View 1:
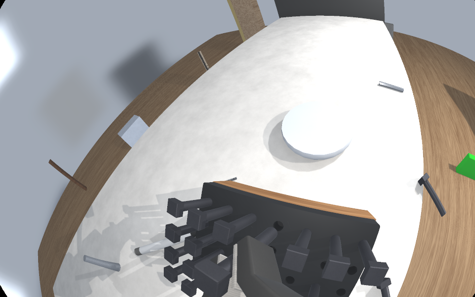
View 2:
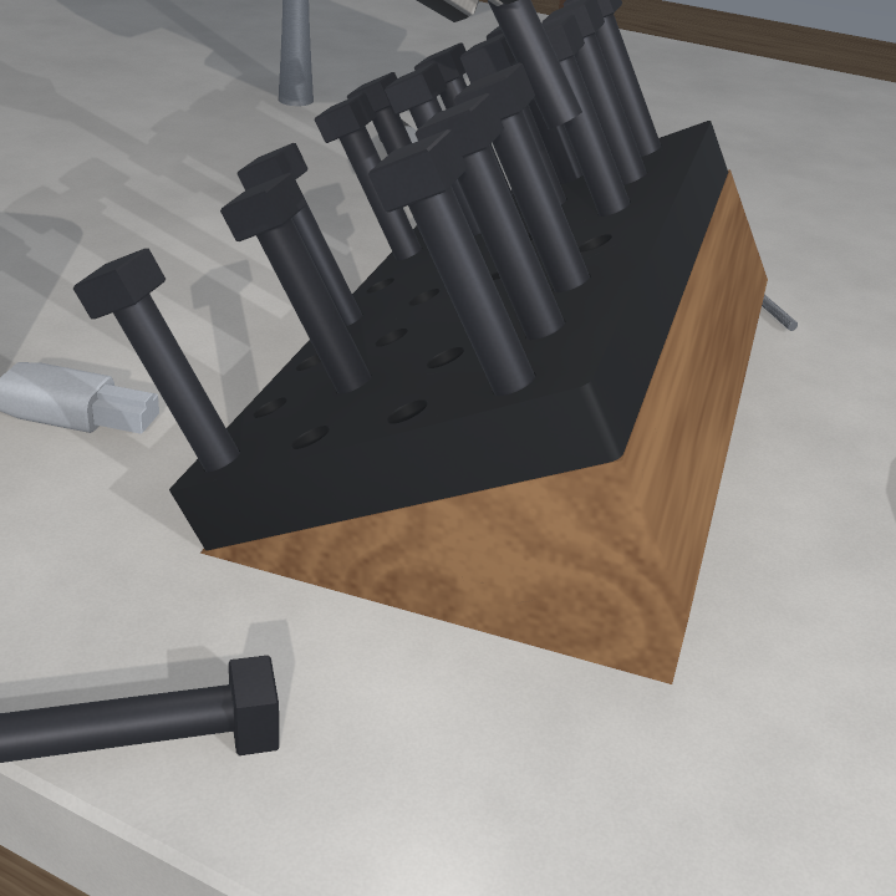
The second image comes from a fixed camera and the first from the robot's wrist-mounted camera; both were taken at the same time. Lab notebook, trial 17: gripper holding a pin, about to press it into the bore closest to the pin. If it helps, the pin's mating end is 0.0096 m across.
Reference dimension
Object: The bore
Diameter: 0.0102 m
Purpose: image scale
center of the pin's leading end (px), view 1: (271, 232)
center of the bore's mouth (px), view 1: (278, 226)
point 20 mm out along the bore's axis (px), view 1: (271, 232)
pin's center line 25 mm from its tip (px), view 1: (254, 247)
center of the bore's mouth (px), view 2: (594, 243)
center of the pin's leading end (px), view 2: (565, 120)
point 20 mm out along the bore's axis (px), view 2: (567, 175)
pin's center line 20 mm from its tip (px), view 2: (531, 47)
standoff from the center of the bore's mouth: 34.4 mm
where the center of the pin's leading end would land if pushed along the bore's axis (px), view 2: (612, 241)
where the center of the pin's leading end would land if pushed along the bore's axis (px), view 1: (283, 221)
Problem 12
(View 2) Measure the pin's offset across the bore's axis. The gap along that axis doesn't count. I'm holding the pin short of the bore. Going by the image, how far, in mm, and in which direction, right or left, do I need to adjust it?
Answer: 4.7 mm, left
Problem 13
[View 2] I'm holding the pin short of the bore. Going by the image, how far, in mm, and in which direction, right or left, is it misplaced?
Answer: 4.7 mm, right
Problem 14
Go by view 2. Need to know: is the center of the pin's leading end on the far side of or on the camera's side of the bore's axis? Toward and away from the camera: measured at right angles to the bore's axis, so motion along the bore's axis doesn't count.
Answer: camera's side
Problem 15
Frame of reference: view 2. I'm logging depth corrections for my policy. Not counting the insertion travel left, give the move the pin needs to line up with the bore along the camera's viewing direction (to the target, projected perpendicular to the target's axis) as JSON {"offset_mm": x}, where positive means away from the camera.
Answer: {"offset_mm": 5.5}
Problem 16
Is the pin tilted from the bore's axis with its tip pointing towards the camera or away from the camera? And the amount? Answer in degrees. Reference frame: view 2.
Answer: 5 degrees towards
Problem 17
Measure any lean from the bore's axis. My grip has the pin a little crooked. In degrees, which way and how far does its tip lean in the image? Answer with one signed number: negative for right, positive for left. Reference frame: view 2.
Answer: -4°
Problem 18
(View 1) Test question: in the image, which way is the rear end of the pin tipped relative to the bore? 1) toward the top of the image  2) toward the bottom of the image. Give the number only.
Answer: 2
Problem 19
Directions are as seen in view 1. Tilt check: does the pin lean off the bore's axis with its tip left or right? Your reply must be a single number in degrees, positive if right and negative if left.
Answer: 5
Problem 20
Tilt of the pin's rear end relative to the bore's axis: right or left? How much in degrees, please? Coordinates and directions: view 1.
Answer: 5 degrees left
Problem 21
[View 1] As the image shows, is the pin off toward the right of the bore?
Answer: Yes
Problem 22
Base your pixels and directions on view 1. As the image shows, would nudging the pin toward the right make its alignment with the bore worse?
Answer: Yes
